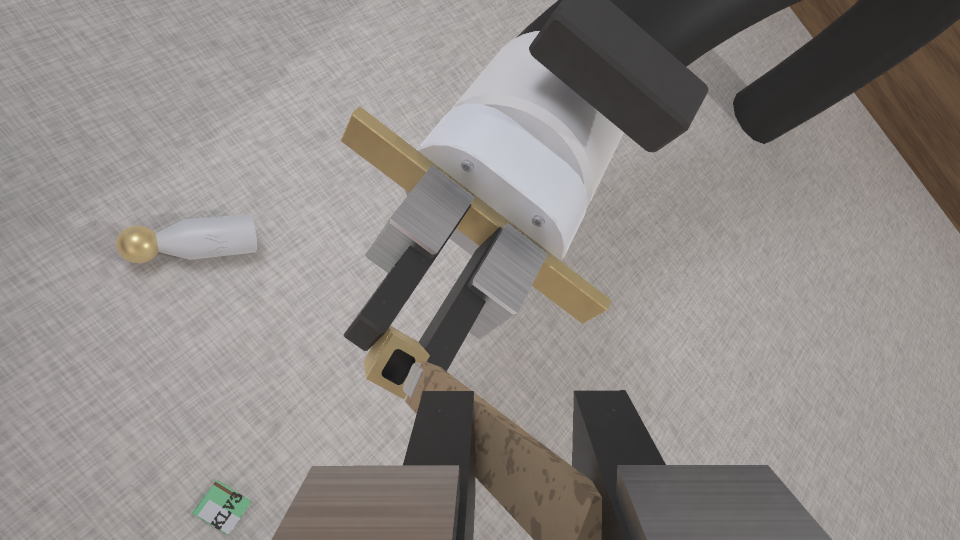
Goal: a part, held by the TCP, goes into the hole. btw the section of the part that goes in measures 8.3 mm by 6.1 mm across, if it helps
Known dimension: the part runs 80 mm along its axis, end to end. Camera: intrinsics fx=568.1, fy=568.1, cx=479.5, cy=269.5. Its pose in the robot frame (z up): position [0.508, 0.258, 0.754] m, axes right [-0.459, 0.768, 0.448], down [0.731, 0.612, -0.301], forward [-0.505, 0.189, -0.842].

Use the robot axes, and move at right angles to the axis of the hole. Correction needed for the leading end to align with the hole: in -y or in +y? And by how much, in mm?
-y, 2.6 mm
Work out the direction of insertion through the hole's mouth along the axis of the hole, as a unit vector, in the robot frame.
[-0.40, 0.00, -0.92]
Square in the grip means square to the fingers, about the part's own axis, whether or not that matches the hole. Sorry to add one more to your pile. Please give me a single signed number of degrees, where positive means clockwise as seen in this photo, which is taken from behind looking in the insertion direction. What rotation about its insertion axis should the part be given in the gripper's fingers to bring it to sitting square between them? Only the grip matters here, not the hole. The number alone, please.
-26
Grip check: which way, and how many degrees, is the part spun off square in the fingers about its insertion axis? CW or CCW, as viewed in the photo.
CW 26°
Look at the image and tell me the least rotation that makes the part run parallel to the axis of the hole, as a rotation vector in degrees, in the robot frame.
[12, 3, -5]
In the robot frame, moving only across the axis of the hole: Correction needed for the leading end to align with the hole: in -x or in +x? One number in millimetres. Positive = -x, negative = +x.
-1.7
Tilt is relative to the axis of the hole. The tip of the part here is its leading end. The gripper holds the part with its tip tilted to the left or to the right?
The tip is tilted to the left.
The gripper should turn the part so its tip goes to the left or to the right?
So the tip goes to the right.
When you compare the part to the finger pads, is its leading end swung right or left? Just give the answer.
left
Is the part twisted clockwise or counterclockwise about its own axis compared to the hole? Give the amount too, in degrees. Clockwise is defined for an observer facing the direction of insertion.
counterclockwise, 8°
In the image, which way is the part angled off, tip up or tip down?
Tip up
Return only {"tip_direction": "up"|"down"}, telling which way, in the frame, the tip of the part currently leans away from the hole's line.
{"tip_direction": "up"}
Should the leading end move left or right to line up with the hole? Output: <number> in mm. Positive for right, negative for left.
-3.2
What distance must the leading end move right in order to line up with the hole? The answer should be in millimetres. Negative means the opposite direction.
-3.2
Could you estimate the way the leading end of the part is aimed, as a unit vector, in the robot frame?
[-0.35, -0.23, -0.91]
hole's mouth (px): (398, 367)
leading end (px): (415, 377)
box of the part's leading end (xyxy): [403, 363, 427, 391]
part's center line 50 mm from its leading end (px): (499, 452)
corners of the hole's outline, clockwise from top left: (396, 347), (417, 359), (400, 386), (379, 375)
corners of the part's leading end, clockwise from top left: (412, 363), (427, 369), (418, 391), (403, 385)
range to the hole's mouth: 17.2 cm
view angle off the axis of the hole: 12°
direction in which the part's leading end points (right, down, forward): [-0.42, -0.12, 0.90]
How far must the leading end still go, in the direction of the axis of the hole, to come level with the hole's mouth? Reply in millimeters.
Hard to tell from nearly end-on: roughly 7 to 25 mm. A look from the side would settle it.
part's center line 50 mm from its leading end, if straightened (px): (447, 431)
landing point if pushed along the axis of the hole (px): (409, 367)
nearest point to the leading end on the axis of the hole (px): (403, 377)
